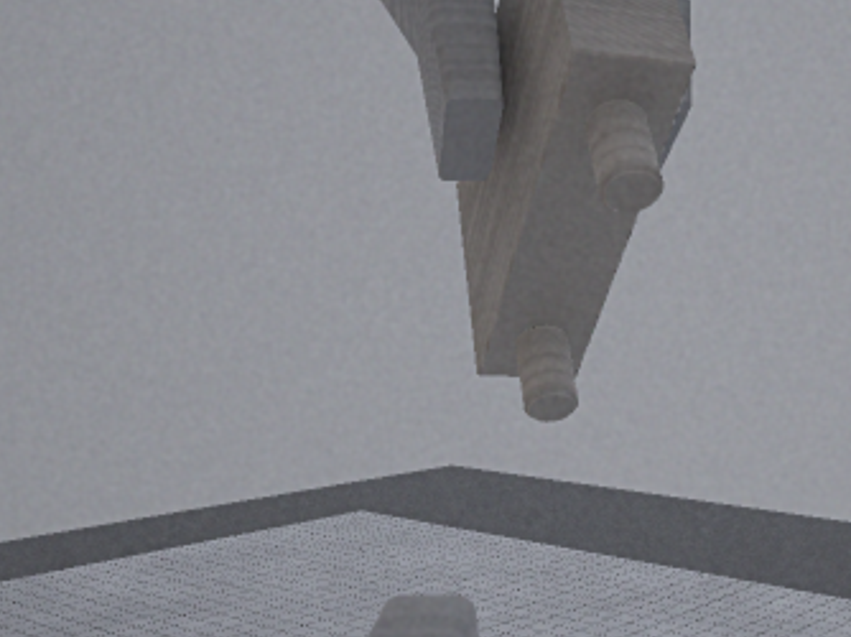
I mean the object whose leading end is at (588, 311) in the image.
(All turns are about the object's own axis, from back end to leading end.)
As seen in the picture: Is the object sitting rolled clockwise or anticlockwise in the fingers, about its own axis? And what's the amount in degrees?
Clockwise, 8 deg
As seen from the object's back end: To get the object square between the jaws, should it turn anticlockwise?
No
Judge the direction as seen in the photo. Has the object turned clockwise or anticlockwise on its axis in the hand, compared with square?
Clockwise
